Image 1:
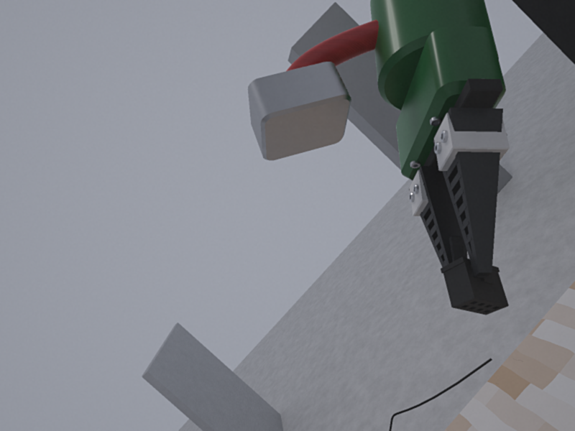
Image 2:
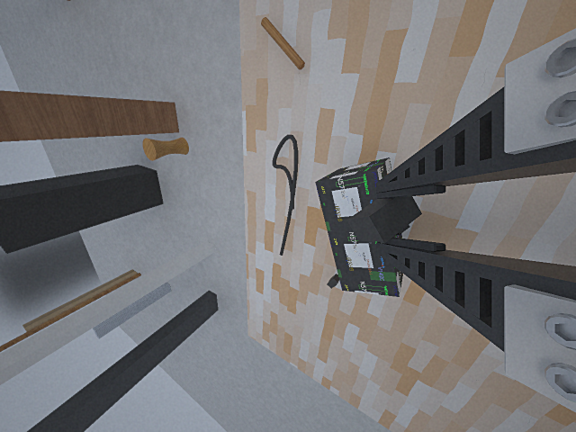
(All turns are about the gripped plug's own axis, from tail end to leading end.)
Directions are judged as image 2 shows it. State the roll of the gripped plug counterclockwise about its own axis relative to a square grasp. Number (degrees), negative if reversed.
30.5

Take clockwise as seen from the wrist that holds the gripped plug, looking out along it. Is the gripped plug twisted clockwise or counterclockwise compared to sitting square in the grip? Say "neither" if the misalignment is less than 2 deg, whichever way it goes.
Counterclockwise

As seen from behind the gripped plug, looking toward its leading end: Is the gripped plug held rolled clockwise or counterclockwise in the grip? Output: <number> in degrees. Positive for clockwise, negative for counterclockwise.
-30.5
